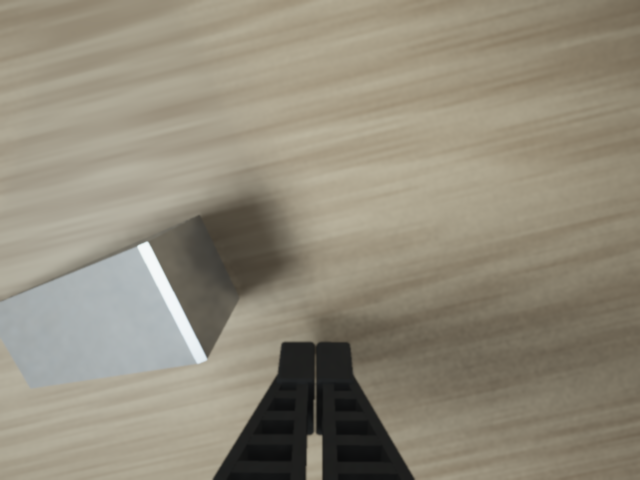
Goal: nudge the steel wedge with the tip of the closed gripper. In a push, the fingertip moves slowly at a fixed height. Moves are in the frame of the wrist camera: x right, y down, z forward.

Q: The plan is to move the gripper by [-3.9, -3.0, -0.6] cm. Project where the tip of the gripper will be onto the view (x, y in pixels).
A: [146, 247]

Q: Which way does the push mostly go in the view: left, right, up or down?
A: left

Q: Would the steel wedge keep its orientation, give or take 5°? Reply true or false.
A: false
